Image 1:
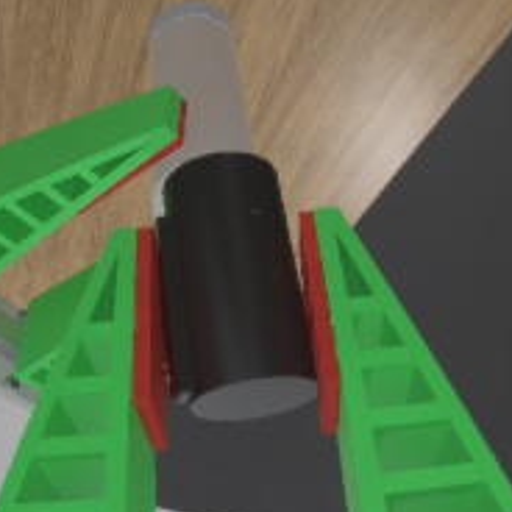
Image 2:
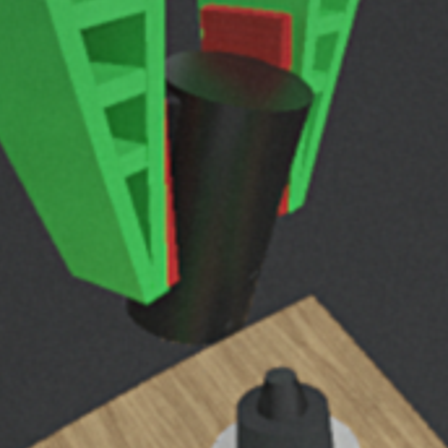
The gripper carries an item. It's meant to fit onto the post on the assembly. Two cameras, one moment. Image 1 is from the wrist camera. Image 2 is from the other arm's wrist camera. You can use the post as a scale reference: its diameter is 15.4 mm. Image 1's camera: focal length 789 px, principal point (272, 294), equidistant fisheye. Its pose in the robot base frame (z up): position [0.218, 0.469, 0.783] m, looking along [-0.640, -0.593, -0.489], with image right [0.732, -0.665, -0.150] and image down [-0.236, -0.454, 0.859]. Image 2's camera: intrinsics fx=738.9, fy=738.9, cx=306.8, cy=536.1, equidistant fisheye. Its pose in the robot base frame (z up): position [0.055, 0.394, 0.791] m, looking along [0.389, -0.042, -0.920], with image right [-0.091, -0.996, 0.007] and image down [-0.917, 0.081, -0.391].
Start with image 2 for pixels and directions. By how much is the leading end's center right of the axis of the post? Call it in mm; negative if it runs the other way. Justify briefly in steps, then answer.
Leading end at (186, 303), post at (280, 375)
Gap along the axis ≈ 5.3 mm
Pushed straight on, it lands at (189, 333)
Its miss has a component of 85.6 px left
Scale that way ≈ 6.65 px/mm
Offset = 85.6 / 6.65 = 12.9 mm
=> -12.9
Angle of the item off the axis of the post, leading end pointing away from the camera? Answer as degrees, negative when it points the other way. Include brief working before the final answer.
If it were straight, the item would be seen about 63° from end-on
It's seen about 52° from end-on
Its back end leans 63 - 52 = 11° closer to the camera, so its leading end points farther from the camera
=> 11
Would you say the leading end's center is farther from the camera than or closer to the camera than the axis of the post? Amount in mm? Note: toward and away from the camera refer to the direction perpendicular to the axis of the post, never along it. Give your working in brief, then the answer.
Image 2: leading end at (186, 303), post at (280, 375)
Image 1: leading end at (219, 184), post at (213, 250)
Let g be the gap along the axis, d the offset away from image 2's camera, and s the offset to the right in image 2
s ≈ -12.9 mm
In image 2 it looks 12.2 mm out along the axis: 0.84 g + 0.54 d + 0.04 s = 12.2
In image 1 it looks -10.9 mm out along the axis: 0.68 g - 0.5 d + 0.54 s = -10.9
Solving: g = 5.4 mm, d = 15.2 mm
=> Farther, 15.2 mm
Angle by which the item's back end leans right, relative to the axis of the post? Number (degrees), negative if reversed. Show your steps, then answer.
Leading end at (186, 303)
30 mm back along its center line: (224, 132)
If it were straight, that would be at (163, 117)
The difference has a component of 60.9 px right
At about 7.53 px/mm, that's 60.9 / 7.53 = 8.1 mm
Its back end leans asin(8.1 / 30) = 16° that way, so its leading end points left
=> 16
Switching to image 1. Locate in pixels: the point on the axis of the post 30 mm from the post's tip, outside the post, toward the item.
(227, 373)
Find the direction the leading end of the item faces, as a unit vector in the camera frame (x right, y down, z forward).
[-0.17, -0.90, 0.41]
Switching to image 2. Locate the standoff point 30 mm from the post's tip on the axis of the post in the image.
(269, 173)
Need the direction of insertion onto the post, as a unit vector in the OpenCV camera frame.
[0.03, 0.70, 0.71]
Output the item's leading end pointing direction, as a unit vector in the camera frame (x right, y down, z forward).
[-0.27, 0.55, 0.79]
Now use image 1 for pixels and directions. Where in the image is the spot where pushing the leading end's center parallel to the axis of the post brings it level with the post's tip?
(217, 165)
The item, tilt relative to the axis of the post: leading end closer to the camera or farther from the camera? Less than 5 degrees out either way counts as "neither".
Closer
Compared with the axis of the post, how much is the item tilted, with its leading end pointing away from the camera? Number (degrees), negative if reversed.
-20
